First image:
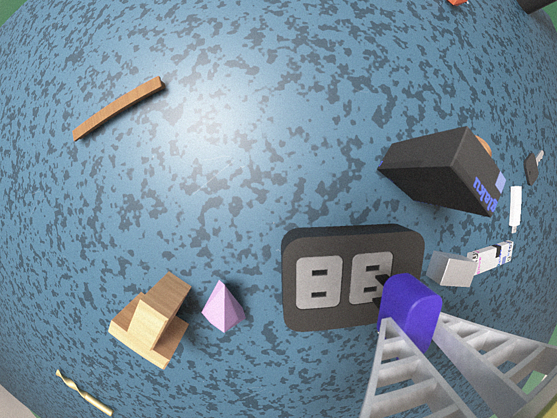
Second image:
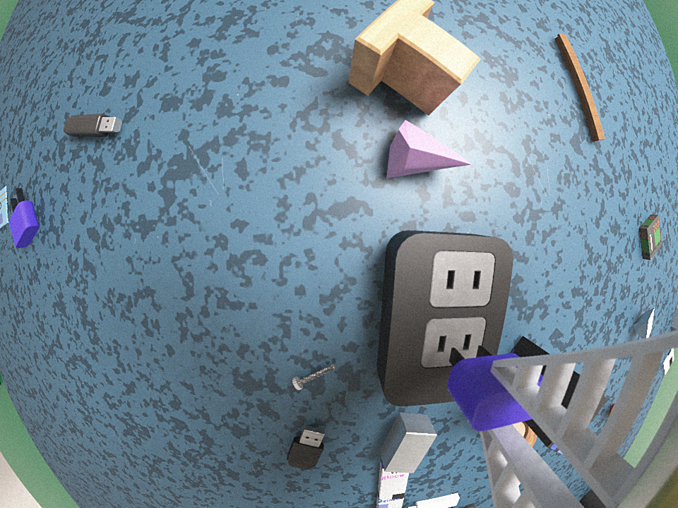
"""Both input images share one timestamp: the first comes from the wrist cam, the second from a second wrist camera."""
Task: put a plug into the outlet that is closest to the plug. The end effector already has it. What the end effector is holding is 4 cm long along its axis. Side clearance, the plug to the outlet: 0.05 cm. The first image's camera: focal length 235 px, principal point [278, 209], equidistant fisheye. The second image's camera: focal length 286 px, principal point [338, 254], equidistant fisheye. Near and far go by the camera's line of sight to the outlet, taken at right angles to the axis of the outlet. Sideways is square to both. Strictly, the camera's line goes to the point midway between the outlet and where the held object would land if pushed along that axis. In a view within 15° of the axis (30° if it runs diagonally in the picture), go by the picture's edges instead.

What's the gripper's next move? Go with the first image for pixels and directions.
It's lined up and straight, so push it straight in.
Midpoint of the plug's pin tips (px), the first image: [379, 287]
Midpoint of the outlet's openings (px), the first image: [371, 279]
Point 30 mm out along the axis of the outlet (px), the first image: [397, 306]
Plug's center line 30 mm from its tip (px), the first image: [408, 318]
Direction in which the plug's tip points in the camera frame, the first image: [-0.03, -0.14, 0.99]
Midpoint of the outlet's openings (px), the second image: [454, 343]
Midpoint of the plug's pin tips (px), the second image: [465, 352]
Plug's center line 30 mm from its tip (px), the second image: [500, 391]
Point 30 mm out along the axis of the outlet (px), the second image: [485, 376]
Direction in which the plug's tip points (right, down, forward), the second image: [-0.03, -0.14, 0.99]
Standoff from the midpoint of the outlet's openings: 10.6 mm
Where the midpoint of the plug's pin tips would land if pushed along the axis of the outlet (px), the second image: [455, 342]
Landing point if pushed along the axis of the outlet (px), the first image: [371, 278]
